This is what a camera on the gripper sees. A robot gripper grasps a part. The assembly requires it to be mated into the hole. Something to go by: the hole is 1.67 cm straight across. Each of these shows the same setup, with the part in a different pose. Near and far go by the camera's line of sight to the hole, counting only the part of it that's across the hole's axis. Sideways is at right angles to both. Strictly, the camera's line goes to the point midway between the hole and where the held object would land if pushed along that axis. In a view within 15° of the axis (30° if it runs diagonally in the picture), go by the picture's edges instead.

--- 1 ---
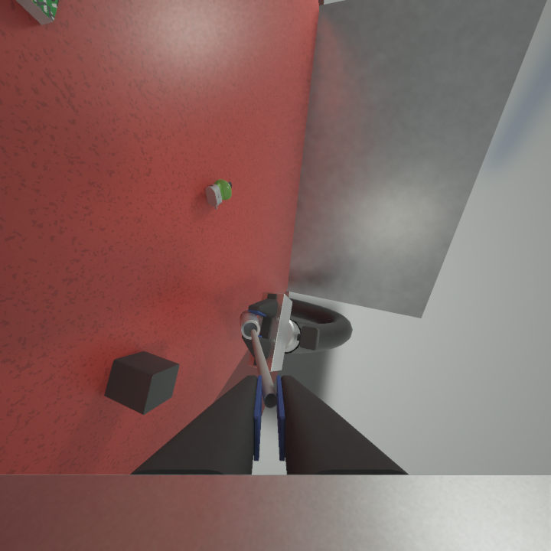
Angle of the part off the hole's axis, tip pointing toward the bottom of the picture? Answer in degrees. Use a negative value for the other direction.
0
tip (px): (253, 332)
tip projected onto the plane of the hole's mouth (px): (252, 330)

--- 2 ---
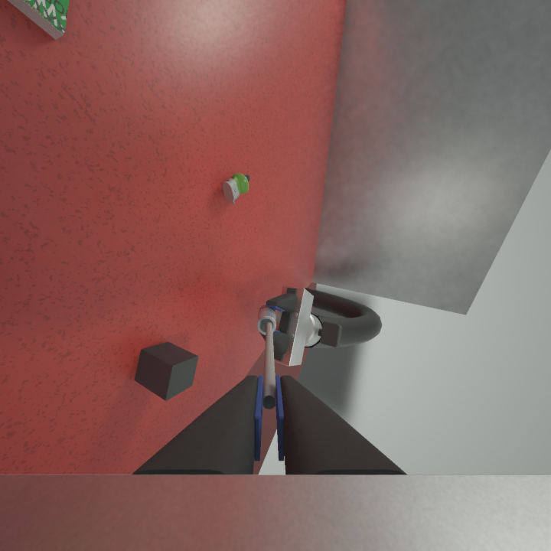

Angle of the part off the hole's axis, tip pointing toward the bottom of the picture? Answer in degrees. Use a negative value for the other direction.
0
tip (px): (269, 325)
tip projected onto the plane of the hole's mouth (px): (269, 323)

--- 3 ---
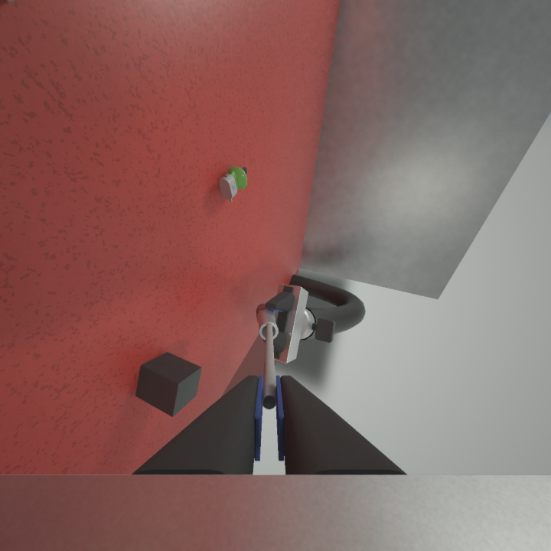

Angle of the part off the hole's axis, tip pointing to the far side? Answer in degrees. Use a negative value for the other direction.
7
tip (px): (269, 325)
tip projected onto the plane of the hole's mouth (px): (268, 323)

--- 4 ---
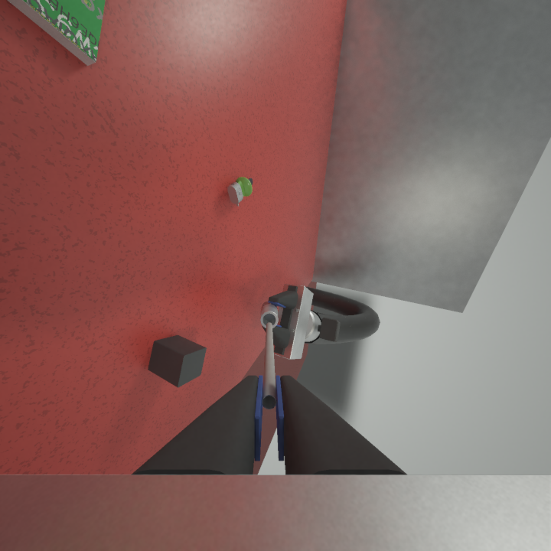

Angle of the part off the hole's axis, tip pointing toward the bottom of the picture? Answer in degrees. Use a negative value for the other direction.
0
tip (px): (269, 325)
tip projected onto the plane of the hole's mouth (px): (269, 320)

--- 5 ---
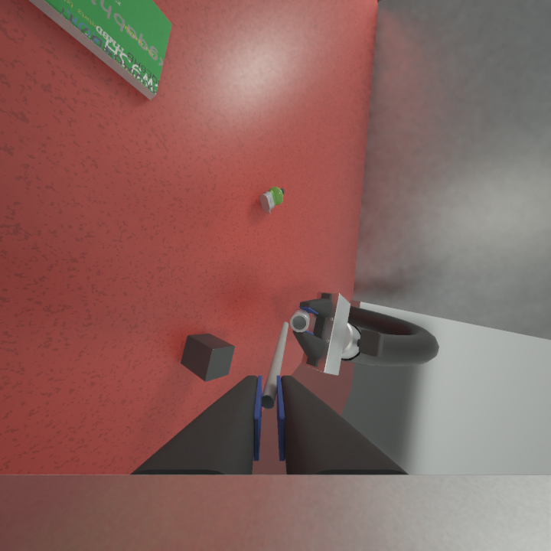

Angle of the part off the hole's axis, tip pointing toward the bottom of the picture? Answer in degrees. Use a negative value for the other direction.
-7
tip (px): (285, 324)
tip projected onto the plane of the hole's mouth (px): (287, 322)

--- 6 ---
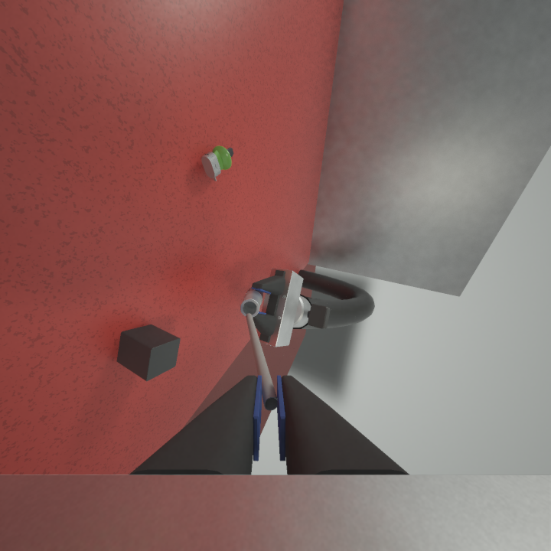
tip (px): (248, 316)
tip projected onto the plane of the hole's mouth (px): (249, 313)

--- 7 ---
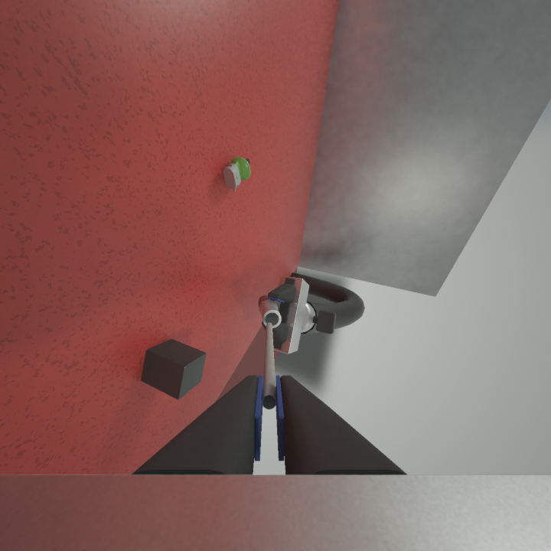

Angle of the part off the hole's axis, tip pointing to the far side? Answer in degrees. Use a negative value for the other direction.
7
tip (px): (269, 325)
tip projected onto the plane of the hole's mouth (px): (268, 322)

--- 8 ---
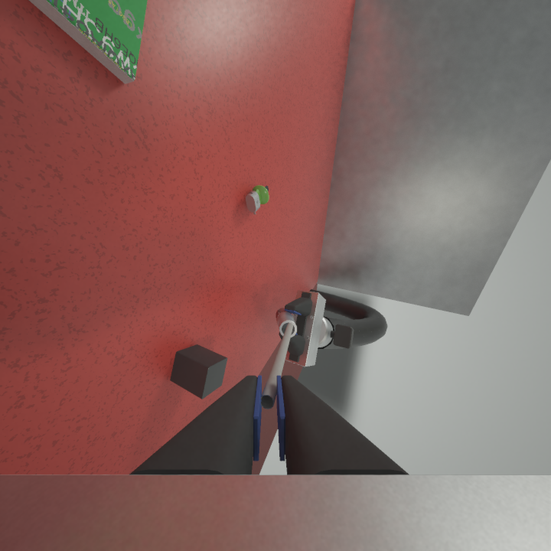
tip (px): (290, 325)
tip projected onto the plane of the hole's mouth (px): (287, 319)
